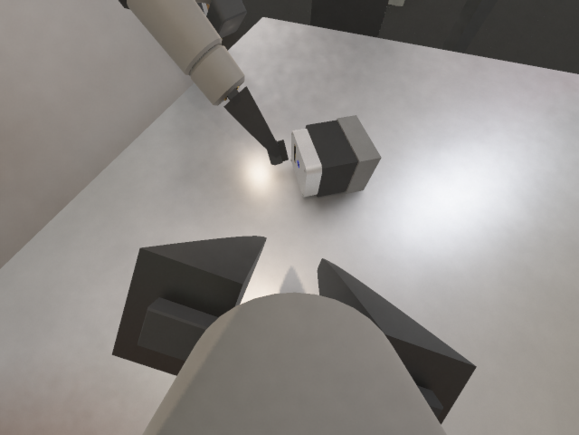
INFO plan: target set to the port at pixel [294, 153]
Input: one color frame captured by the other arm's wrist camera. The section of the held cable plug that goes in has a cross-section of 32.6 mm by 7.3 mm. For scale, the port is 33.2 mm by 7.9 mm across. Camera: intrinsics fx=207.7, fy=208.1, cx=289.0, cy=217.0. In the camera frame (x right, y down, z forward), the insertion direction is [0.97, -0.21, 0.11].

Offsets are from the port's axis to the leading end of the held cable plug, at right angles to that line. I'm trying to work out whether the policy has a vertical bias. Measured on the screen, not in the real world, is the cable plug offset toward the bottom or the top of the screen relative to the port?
Top
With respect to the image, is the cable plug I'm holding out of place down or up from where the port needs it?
up
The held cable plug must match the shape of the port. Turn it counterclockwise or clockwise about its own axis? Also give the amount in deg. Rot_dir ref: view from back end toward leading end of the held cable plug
Clockwise, 33°
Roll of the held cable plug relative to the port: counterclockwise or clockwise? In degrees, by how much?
Counterclockwise, 33°
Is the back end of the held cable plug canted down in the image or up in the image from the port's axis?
Down
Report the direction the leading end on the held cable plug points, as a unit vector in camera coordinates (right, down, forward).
[0.95, -0.30, 0.05]
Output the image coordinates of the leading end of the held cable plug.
[286, 149]
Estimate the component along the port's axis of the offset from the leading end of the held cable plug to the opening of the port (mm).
8 mm
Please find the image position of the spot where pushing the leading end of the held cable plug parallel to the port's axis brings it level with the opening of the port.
[290, 149]
